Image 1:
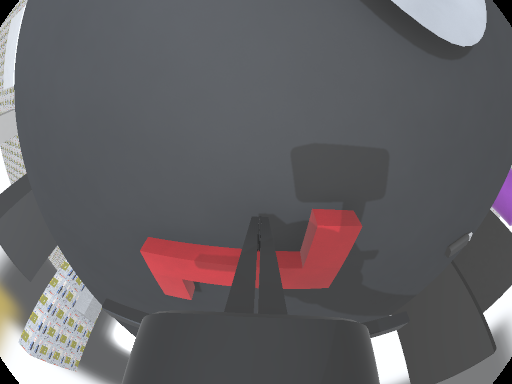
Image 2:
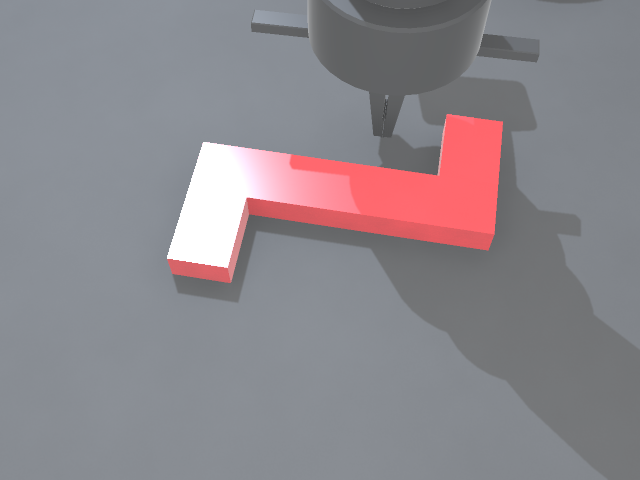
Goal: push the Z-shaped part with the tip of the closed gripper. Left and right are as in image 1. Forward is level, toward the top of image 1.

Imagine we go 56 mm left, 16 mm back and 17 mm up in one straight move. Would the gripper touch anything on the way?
No
